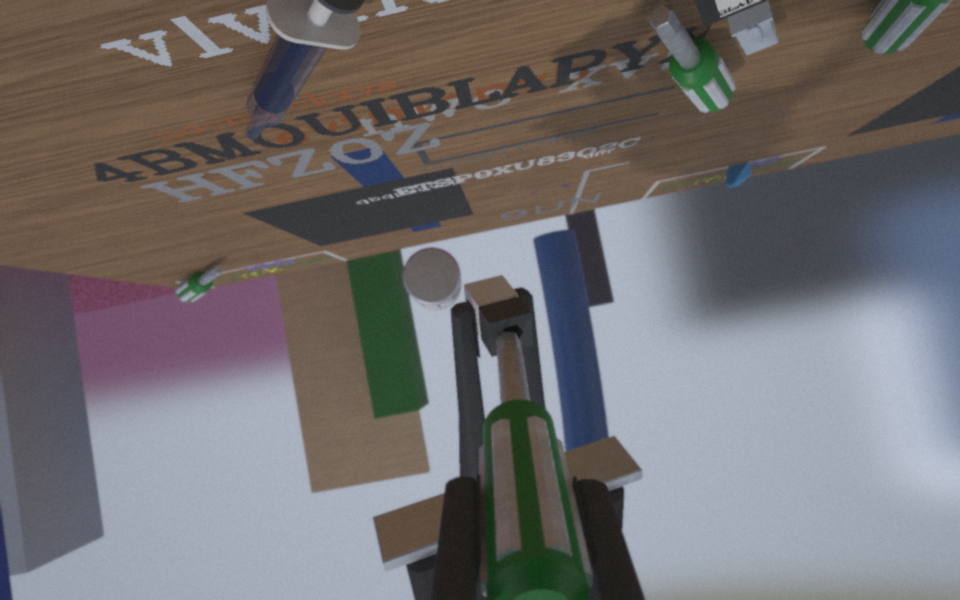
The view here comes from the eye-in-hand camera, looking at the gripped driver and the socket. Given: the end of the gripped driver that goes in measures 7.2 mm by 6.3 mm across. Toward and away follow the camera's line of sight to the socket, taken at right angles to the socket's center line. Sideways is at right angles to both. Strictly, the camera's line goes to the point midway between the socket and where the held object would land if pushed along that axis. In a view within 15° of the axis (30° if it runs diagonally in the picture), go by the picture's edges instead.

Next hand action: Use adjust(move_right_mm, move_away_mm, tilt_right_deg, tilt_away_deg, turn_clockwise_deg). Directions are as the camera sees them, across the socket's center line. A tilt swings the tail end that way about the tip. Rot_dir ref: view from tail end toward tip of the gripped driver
adjust(1.8, 0.4, 12, 17, -8)
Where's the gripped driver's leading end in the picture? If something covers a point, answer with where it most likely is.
[508, 341]
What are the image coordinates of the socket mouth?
[511, 334]
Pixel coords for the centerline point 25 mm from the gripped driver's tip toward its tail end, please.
[513, 386]
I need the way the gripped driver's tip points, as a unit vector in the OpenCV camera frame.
[-0.01, -0.39, 0.92]
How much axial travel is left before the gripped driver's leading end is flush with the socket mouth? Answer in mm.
1.9 mm
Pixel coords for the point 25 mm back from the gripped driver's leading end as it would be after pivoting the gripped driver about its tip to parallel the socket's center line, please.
[543, 394]
